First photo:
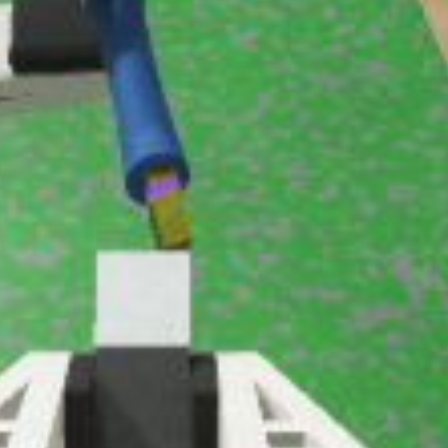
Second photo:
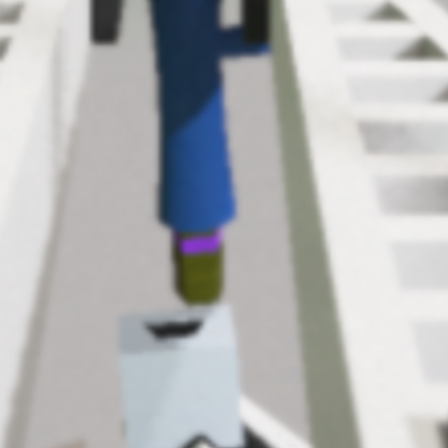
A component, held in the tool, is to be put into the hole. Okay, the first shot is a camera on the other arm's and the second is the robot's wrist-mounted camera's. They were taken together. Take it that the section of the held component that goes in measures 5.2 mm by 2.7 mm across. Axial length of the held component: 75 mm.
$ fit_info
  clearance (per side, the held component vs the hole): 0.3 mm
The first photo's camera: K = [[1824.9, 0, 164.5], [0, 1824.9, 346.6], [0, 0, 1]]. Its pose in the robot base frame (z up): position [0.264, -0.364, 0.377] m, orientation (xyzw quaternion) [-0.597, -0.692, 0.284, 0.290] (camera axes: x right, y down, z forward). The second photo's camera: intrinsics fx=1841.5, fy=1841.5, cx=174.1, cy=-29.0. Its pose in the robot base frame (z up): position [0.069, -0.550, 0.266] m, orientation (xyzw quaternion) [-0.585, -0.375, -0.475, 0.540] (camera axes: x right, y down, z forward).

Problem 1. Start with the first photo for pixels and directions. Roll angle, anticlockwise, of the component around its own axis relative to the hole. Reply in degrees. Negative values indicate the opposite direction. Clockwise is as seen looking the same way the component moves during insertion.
+3
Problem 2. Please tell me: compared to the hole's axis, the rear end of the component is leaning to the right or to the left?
left
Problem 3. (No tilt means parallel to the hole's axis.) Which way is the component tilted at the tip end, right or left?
Right
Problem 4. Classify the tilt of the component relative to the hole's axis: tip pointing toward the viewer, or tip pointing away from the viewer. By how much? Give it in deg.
1° away
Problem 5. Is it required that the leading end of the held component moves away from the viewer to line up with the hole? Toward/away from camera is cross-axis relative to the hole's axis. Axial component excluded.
yes
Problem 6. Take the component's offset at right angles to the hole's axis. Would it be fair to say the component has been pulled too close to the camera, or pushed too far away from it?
pulled
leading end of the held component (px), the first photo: (176, 257)
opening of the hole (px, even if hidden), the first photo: (143, 290)
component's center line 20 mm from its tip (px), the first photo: (140, 107)
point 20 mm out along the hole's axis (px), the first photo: (144, 139)
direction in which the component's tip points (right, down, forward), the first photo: [0.18, 0.79, -0.58]
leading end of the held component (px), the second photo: (201, 297)
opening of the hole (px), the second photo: (175, 329)
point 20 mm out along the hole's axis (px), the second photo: (159, 141)
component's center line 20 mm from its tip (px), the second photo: (192, 126)
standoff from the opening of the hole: 1.7 mm
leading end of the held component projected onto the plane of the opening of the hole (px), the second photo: (202, 313)
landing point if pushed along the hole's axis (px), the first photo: (176, 271)
